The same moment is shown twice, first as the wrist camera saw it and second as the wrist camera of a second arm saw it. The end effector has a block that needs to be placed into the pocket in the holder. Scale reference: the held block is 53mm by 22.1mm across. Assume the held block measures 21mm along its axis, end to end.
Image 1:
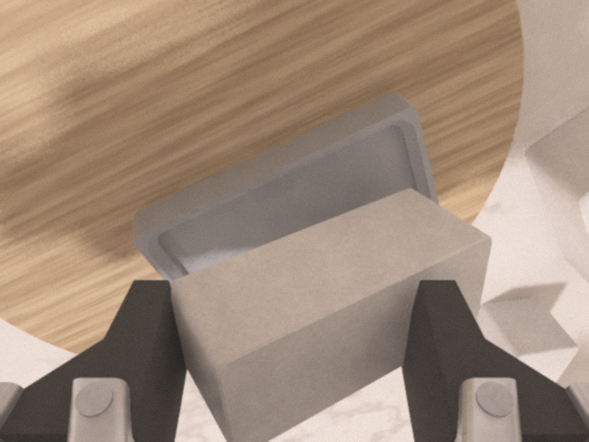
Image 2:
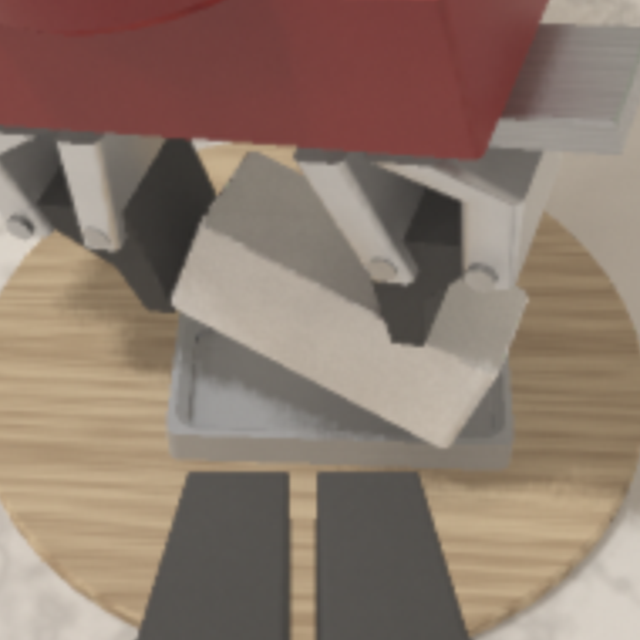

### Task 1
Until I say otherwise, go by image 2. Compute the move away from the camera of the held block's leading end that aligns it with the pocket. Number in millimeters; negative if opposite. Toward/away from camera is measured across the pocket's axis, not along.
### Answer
+2.0
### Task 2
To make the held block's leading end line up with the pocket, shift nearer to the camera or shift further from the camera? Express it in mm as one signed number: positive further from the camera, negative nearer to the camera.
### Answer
+2.0
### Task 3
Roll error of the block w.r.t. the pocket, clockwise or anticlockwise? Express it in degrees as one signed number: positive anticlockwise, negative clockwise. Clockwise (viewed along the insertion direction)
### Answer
-19
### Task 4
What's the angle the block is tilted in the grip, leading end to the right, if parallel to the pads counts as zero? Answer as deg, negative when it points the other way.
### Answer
-31
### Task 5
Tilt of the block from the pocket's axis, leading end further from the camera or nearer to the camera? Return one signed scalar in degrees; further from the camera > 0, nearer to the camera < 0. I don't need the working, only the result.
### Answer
0
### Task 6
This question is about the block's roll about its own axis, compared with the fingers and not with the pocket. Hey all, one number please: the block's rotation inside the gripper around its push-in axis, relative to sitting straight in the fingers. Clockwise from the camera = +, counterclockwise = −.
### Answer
-4°
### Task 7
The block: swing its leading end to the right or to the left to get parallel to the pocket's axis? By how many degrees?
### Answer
17° right
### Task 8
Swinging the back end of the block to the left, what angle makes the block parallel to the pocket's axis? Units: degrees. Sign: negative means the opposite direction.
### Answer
+17
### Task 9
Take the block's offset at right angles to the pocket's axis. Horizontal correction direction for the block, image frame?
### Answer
right
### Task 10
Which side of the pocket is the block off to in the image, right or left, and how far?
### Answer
Left, 2.4 mm
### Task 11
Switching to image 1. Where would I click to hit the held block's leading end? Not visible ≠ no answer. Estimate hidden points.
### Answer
(305, 274)
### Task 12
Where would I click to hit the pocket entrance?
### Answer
(297, 224)
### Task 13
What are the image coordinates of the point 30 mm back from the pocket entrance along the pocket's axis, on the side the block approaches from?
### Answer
(343, 334)
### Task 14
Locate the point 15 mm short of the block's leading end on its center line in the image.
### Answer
(350, 320)
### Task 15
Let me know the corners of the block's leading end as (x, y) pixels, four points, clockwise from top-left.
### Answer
(163, 282), (413, 184), (406, 269), (187, 372)
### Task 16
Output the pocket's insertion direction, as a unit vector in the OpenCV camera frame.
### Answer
[-0.25, -0.61, 0.75]
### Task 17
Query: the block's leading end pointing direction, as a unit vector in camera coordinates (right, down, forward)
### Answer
[-0.51, -0.46, 0.73]
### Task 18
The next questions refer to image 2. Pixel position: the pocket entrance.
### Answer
(341, 373)
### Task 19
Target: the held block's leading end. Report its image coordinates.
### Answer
(328, 337)
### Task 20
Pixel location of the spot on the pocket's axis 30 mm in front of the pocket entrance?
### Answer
(346, 258)
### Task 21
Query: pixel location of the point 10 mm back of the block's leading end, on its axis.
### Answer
(347, 300)
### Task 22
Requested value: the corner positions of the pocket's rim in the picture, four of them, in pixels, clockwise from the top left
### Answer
(196, 320), (488, 329), (495, 429), (185, 419)
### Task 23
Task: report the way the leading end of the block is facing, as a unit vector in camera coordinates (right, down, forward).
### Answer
[-0.31, 0.63, 0.72]
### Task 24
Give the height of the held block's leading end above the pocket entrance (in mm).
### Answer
12.2
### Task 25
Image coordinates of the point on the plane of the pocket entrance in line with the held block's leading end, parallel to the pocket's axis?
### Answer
(327, 381)
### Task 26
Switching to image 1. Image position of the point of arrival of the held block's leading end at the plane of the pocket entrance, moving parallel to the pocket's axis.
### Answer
(289, 235)
